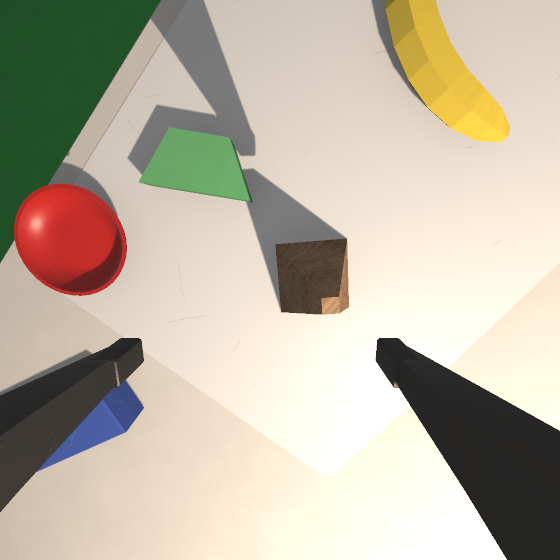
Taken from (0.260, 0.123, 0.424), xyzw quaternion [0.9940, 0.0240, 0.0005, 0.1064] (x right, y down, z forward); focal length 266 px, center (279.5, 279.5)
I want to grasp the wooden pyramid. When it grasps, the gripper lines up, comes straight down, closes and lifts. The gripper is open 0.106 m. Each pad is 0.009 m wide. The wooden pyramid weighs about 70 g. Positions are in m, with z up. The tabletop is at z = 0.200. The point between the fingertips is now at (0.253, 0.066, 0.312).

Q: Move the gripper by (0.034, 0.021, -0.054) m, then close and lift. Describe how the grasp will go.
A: It's held firmly, and lifts cleanly.
